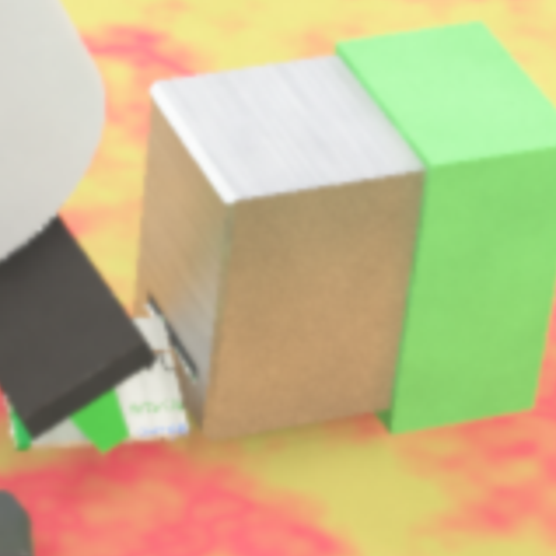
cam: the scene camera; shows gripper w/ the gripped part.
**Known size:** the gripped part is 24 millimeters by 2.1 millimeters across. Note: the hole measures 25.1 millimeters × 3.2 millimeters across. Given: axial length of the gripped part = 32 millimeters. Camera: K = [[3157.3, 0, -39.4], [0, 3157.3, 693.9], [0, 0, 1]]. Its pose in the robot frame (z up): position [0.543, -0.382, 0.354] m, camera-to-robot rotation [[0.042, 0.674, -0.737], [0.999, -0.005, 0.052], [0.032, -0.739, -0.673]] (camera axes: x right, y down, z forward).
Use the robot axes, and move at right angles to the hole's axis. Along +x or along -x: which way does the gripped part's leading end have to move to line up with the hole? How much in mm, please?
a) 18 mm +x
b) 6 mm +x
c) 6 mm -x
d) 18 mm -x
c

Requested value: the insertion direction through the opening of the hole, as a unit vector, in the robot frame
[-0.27, 0.96, 0.00]

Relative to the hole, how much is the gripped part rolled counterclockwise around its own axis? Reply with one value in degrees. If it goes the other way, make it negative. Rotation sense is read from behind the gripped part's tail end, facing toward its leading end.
-24.3

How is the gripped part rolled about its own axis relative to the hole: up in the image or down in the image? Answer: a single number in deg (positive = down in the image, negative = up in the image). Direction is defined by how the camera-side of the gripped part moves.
24.3

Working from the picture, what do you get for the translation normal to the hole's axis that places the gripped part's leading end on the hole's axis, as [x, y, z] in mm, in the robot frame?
[-6.0, -1.7, 4.4]

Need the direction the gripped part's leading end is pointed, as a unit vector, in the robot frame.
[-0.17, 0.98, -0.03]

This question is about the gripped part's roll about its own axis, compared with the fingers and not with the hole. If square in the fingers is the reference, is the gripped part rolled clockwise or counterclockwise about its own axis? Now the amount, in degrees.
clockwise, 24.5°

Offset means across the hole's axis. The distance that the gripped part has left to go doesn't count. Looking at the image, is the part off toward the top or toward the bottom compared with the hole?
It's off toward the bottom of the image.

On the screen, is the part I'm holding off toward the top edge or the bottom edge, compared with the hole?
bottom

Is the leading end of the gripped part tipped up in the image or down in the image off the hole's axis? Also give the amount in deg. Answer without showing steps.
down, 5.0°

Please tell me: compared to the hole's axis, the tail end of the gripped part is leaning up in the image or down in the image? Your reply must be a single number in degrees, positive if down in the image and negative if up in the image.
-5.0

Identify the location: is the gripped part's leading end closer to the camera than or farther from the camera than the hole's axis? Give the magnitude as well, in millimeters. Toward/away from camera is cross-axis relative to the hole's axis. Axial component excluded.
closer, 2 mm

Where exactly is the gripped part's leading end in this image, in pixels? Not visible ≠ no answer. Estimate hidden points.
[174, 376]

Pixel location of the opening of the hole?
[171, 335]

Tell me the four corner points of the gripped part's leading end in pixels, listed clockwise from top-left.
[163, 316], [188, 431], [186, 436], [160, 322]

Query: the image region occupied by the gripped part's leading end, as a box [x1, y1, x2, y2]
[160, 316, 188, 436]

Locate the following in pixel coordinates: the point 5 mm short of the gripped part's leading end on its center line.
[148, 378]

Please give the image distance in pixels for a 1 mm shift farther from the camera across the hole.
1.8

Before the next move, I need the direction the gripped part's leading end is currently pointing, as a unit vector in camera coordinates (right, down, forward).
[0.98, -0.10, 0.20]

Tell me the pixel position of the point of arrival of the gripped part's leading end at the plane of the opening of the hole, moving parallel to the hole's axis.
[181, 375]

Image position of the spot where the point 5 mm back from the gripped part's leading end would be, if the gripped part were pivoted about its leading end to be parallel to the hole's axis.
[148, 380]
